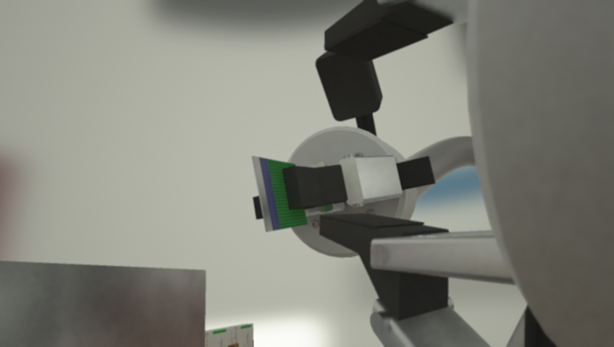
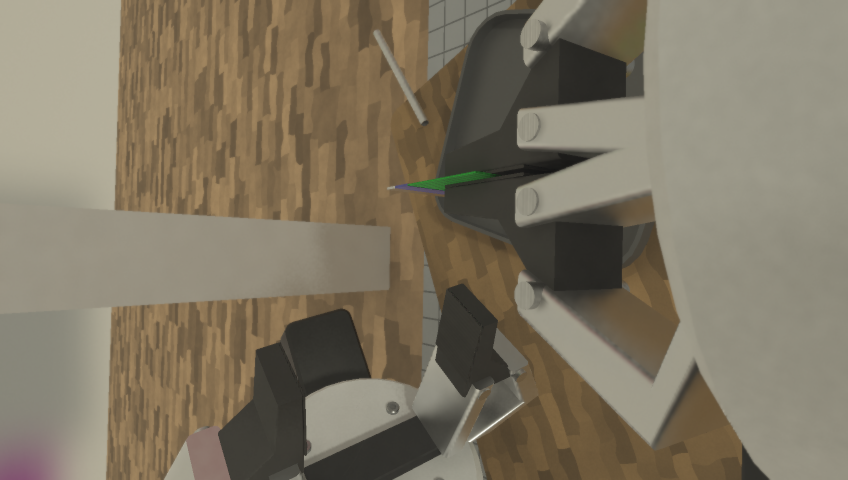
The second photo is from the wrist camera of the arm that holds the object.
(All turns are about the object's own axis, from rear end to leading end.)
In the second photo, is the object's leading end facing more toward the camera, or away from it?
away

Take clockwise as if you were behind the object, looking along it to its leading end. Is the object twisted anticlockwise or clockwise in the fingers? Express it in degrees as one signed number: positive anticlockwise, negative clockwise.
-2

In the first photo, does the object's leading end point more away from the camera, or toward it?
toward
